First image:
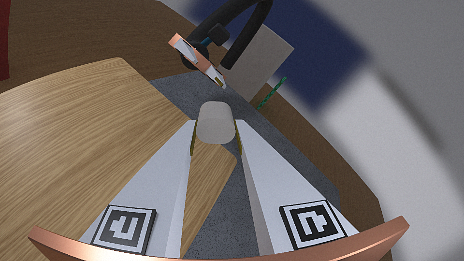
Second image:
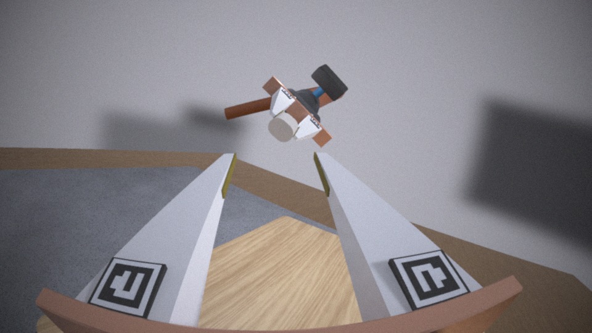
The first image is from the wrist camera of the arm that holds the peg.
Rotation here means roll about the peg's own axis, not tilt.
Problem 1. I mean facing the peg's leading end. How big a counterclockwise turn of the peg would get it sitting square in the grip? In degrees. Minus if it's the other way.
-4
